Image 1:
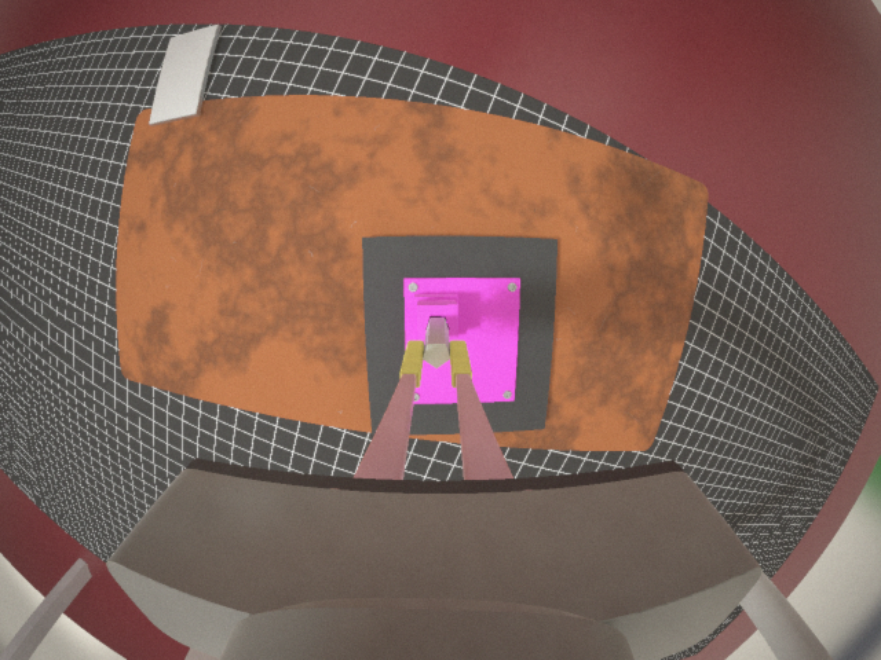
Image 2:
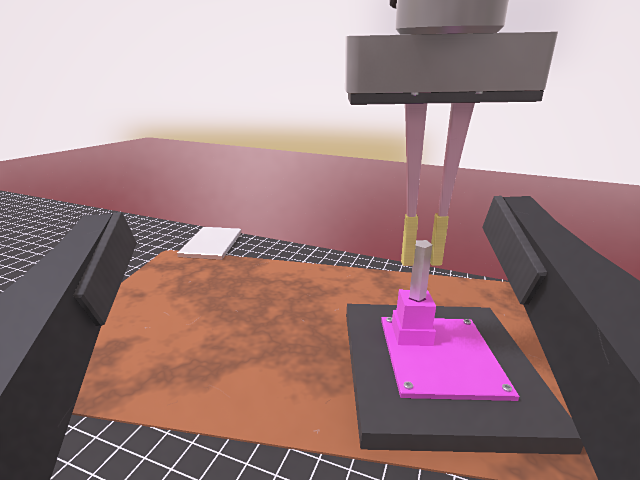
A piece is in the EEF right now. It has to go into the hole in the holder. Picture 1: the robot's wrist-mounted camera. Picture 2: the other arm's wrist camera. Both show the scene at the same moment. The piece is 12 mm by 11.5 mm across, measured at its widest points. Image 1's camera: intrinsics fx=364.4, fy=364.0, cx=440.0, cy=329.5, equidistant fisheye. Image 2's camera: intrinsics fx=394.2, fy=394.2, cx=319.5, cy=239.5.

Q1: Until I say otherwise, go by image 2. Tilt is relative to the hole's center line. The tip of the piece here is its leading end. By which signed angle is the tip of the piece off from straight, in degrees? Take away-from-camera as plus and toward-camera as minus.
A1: +5°

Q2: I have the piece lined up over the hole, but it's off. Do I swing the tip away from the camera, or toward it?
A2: Toward the camera.

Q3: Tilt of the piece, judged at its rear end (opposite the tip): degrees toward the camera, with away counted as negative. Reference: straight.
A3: 5°
